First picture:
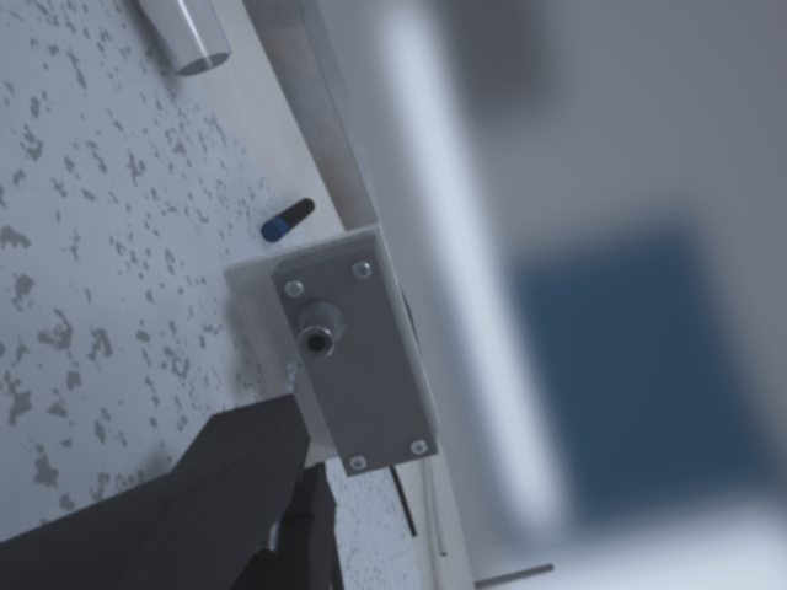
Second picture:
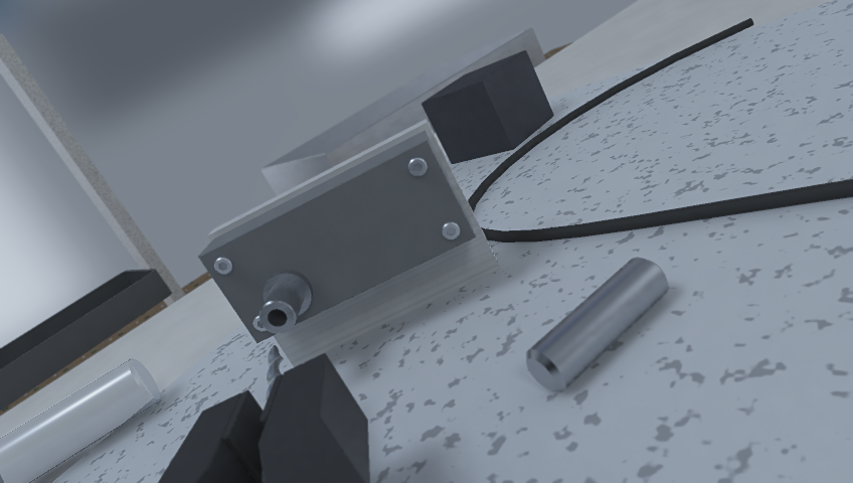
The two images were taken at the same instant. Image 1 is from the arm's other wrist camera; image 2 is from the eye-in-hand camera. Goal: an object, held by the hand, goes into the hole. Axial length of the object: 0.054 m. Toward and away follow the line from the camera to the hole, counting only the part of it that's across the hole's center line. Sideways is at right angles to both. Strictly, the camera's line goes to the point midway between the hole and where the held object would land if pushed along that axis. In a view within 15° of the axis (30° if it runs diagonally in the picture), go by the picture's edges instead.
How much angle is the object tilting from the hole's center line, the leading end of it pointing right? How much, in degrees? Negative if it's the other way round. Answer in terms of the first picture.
-6

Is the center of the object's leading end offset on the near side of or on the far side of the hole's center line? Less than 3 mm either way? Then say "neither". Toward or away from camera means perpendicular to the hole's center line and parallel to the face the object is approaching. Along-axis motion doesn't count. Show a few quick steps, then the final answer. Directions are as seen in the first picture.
The first picture: leading end at (294, 365), hole at (315, 343)
The second picture: leading end at (275, 352), hole at (277, 317)
Let g be the gap along the axis, d the offset away from the first picture's camera, and s the offset to the right in the first picture
s ≈ -3.5 mm
In the first picture it looks 6.7 mm out along the axis: 0.42 g + 0.91 d + 0.02 s = 6.7
In the second picture it looks 7.8 mm out along the axis: 0.47 g - 0.26 d - 0.84 s = 7.8
Solving: g = 11.5 mm, d = 2.1 mm
Final answer: neither

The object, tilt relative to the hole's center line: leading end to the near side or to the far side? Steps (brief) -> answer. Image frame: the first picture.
If it were straight, the object would be seen about 27° from end-on
It's seen about 38° from end-on
Its tail end leans 38 - 27 = 11° to the far side, so its leading end points to the near side
Final answer: near side

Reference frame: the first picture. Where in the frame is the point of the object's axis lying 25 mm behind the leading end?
(283, 436)

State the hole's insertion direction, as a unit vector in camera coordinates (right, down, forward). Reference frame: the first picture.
[-0.03, -0.33, 0.94]

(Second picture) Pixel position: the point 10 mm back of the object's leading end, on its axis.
(275, 369)

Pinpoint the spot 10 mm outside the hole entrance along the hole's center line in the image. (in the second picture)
(269, 335)

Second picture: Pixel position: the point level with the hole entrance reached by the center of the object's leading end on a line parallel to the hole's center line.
(284, 330)

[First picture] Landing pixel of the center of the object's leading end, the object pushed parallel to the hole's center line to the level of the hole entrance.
(301, 346)

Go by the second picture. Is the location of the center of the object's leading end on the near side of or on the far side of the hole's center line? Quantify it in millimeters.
2.7 mm to the far side

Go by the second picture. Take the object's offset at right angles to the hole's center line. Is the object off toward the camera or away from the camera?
away from the camera
